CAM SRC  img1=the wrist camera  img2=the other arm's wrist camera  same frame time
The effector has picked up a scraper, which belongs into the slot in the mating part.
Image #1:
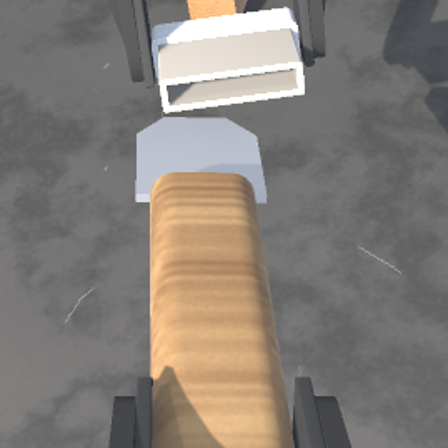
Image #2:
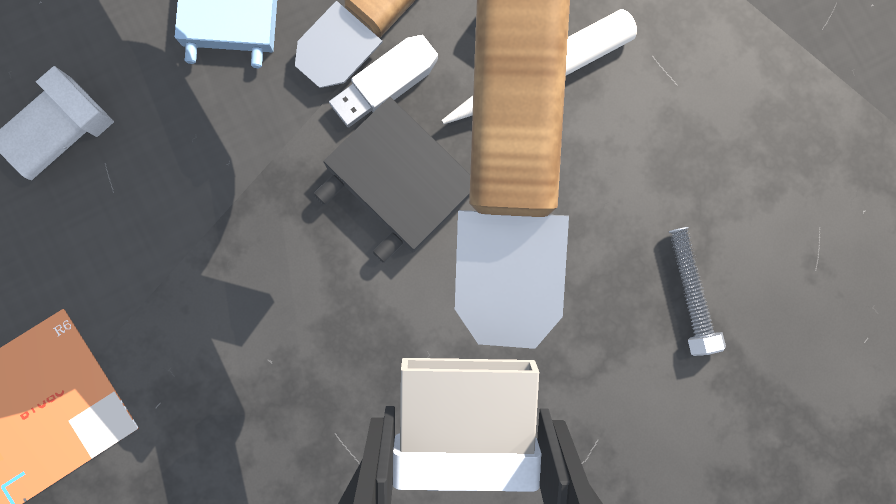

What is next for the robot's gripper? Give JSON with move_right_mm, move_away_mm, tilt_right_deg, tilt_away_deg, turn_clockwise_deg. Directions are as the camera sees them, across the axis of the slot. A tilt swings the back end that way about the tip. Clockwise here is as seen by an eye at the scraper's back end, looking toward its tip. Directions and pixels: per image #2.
{"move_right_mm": -8.2, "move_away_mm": -5.6, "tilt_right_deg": 0, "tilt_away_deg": -3, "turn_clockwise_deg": -10}
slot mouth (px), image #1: (232, 87)
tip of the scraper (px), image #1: (195, 119)
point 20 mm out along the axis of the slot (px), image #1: (239, 130)
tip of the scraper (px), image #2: (506, 345)
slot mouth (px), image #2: (469, 365)
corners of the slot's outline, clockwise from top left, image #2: (408, 360), (529, 362), (532, 370), (407, 368)
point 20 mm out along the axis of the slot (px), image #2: (472, 278)
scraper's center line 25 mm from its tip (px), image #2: (511, 237)
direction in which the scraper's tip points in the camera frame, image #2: [-0.03, 0.98, 0.17]
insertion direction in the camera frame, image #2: [-0.03, 0.98, 0.22]
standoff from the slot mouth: 3 mm
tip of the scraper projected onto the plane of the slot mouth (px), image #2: (506, 357)
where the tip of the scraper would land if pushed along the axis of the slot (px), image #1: (194, 113)
